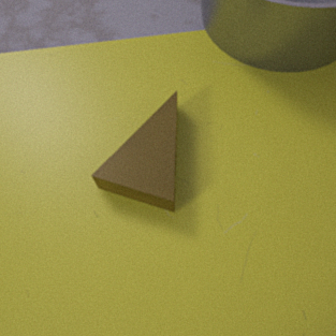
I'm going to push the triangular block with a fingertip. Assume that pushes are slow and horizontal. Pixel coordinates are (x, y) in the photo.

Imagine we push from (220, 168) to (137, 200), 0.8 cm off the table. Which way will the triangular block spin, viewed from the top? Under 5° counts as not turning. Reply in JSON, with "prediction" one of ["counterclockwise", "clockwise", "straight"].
{"prediction": "clockwise"}
